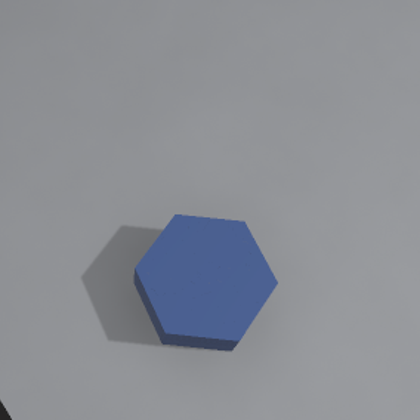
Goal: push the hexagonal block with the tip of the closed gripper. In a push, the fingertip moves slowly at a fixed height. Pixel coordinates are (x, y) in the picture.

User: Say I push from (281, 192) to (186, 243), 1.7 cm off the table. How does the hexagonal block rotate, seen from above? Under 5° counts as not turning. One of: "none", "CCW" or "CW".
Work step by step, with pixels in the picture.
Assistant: In the picture, it goes mostly left.
The center of mass is at (203, 282).
The push's line passes above the center of mass.
Pushing left, above the center of mass, turns it counterclockwise.
Answer: CCW
